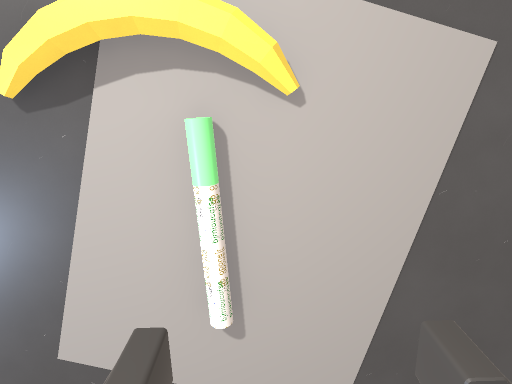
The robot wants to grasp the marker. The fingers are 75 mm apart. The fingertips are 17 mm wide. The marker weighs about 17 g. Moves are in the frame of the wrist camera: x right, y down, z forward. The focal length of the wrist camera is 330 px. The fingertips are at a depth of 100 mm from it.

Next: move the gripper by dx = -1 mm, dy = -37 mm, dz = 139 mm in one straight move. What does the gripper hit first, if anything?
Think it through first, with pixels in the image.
Path of the gripper's tip: (293, 351) to (270, 207)
Height above the table: 124 mm to -20 mm
After 109 mm, a finger hits the marker at (210, 240).
Answer: The marker

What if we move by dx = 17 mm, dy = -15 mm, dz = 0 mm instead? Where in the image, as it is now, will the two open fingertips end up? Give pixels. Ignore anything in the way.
(225, 307) and (471, 300)

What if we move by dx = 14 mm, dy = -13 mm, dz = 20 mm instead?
(223, 291) and (429, 285)

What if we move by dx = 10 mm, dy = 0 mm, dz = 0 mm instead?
(204, 354) and (451, 348)

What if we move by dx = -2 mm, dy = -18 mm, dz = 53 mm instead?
(195, 259) and (355, 254)

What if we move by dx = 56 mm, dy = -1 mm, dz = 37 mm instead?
(328, 307) and (508, 302)

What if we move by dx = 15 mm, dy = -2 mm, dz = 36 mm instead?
(230, 307) and (412, 302)
